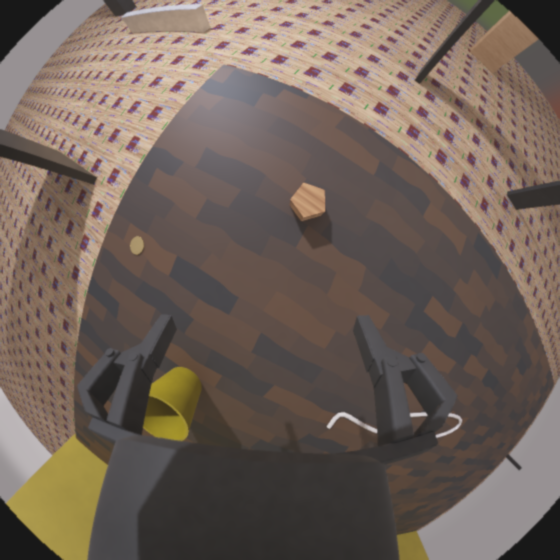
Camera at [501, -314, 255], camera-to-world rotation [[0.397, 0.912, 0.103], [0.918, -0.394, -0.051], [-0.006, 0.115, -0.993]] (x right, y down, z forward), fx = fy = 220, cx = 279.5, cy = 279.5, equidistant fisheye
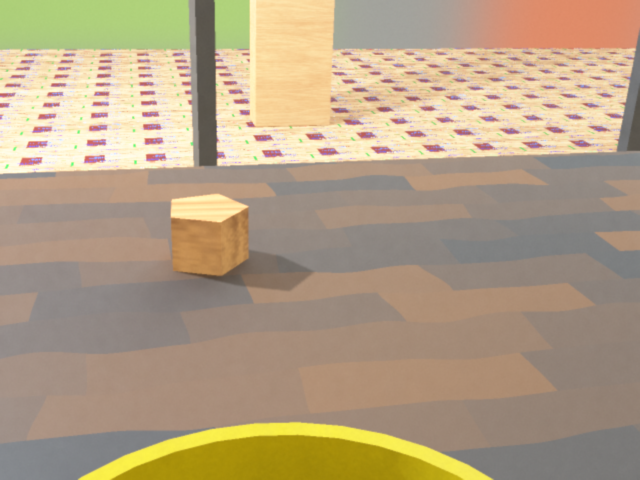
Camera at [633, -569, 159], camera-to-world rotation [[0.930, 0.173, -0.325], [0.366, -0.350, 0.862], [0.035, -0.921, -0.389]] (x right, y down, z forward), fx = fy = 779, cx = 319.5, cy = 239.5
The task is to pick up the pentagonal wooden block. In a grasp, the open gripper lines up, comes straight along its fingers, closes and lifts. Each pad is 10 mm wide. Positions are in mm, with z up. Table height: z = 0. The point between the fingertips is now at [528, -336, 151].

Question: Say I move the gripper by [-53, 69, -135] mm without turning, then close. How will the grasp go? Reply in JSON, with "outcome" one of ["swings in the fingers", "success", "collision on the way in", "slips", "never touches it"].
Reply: {"outcome": "slips"}

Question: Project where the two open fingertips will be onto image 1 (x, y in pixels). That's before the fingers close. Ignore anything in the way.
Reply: [267, 217] and [352, 219]
